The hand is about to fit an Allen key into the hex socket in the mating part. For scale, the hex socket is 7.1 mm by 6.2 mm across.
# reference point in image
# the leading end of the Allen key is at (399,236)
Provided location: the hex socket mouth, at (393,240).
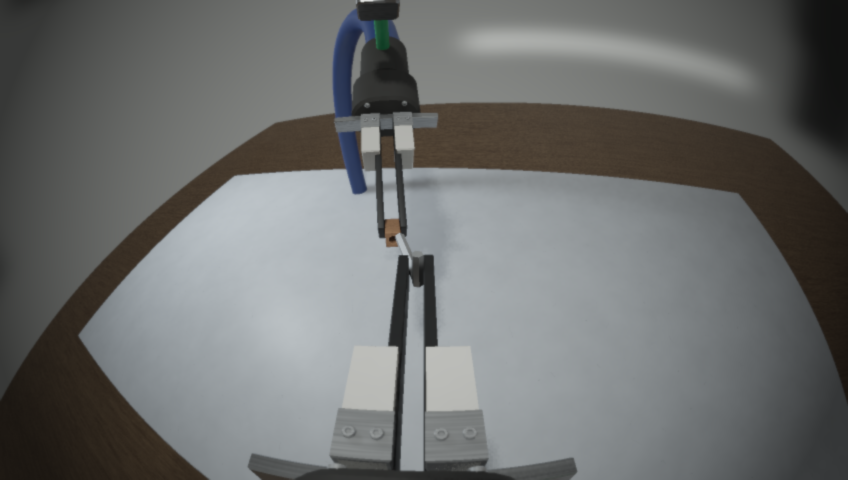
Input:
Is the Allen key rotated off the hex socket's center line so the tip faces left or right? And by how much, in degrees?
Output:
8° left

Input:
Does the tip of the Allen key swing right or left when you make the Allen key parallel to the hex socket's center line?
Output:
right

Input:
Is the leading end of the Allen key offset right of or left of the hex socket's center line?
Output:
right

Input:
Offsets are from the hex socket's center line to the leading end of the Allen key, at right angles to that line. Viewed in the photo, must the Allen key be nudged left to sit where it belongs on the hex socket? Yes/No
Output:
Yes

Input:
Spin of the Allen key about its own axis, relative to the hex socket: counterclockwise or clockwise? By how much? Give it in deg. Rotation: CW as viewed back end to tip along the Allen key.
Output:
Can't tell exactly from this view: somewhere between 12° clockwise and 20° counterclockwise. A closer look or another angle would help.

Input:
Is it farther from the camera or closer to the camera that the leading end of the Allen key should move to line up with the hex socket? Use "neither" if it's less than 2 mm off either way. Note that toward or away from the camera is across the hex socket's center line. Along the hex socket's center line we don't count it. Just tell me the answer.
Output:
farther

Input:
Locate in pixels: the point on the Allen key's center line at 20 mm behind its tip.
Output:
(406,253)

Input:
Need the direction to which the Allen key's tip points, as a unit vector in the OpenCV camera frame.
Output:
[-0.27, -0.50, 0.83]

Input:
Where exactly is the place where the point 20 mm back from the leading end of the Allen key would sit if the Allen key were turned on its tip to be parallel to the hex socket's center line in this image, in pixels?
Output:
(401,253)

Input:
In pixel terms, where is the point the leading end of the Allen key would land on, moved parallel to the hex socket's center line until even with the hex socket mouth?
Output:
(397,217)
